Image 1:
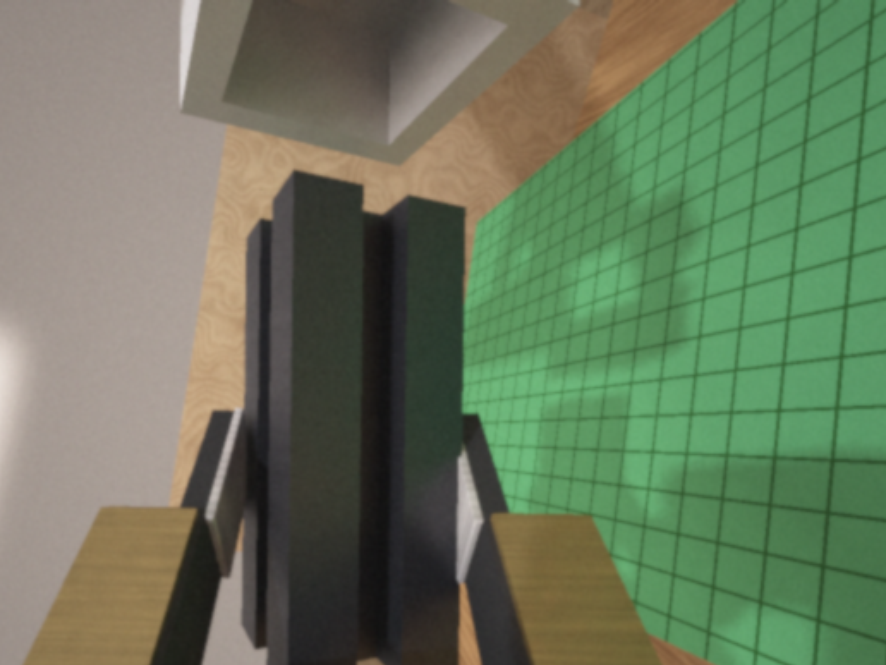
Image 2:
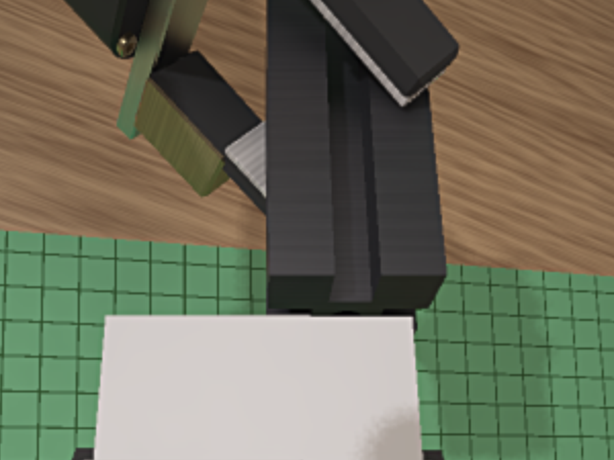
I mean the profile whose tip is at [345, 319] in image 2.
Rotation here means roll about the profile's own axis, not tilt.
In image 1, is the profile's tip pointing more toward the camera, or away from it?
away

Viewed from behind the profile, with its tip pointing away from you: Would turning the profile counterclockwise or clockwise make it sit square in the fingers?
counterclockwise
